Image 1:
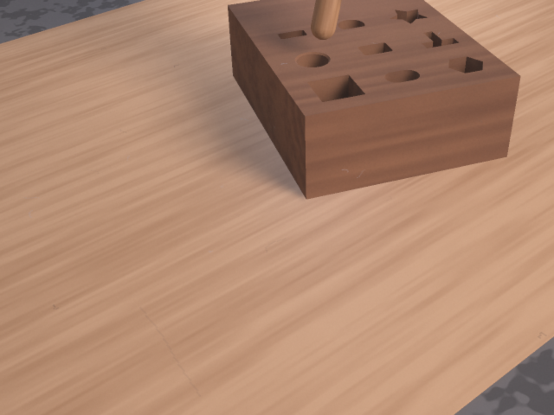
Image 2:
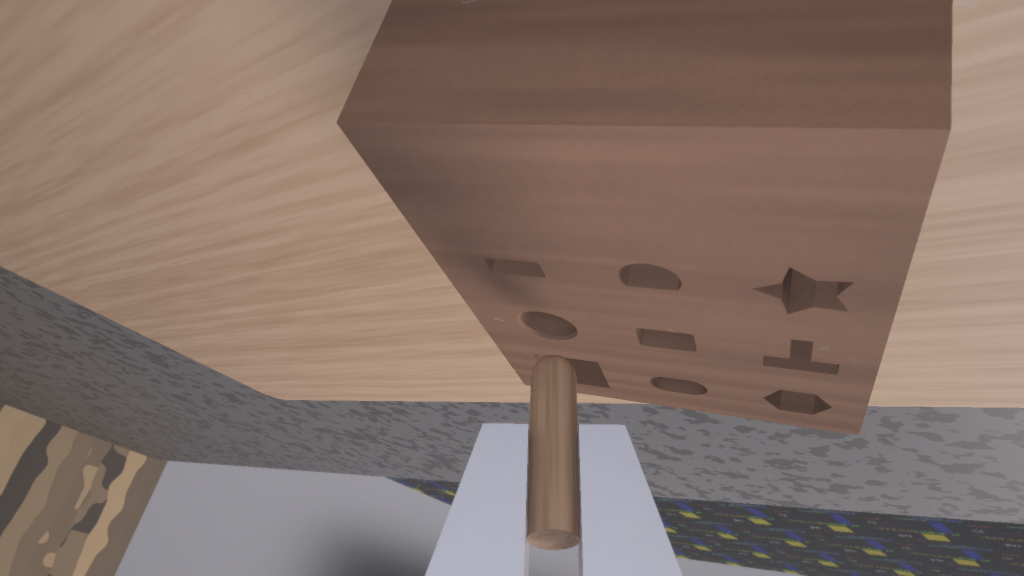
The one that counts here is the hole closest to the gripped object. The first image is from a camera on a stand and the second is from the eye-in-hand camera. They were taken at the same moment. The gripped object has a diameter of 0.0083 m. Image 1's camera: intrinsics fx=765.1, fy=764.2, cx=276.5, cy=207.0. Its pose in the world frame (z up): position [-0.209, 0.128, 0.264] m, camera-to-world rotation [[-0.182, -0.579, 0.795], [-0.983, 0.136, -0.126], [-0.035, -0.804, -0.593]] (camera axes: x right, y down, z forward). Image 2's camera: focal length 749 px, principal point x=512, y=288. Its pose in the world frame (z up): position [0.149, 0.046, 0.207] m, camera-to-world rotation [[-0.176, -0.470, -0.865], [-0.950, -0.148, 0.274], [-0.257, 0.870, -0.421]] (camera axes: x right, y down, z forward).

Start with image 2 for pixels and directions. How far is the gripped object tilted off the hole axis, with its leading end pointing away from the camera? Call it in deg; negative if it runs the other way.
15
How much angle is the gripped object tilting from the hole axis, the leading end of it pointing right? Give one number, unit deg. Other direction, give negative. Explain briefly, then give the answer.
Leading end at x=553, y=359
30 mm back along its center line: x=553, y=514
If it were straight, that would be at x=511, y=521
The difference has a component of 37.3 px right
At about 6.16 px/mm, that's 37.3 / 6.16 = 6.1 mm
Its back end leans asin(6.1 / 30) = 12° that way, so its leading end points left
=> -12
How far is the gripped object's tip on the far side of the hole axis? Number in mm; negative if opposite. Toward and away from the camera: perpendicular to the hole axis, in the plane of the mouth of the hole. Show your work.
Image 2: leading end at x=553, y=359, hole at x=547, y=326
Image 1: leading end at x=320, y=39, hole at x=312, y=59
Let g be the gap along the axis, d the offset away from image 2's camera, and s the offset to the right in image 2
s ≈ 2.7 mm
In image 2 it looks 5.6 mm out along the axis: 0.92 g + 0.39 d = 5.6
In image 1 it looks 6.5 mm out along the axis: 0.9 g - 0.43 d - 0.01 s = 6.5
Solving: g = 6.6 mm, d = -1.3 mm
=> -1.3
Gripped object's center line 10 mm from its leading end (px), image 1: x=326, y=8
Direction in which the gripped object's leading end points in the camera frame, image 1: [-0.18, 0.91, 0.36]
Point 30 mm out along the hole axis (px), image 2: x=506, y=480
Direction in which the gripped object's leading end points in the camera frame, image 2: [0.04, -0.76, 0.65]
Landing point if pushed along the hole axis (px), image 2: x=561, y=327
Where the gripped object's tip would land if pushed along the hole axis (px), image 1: x=320, y=57
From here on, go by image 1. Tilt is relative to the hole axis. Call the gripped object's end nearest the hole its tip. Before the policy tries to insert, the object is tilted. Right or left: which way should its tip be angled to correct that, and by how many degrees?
Right, 12 degrees
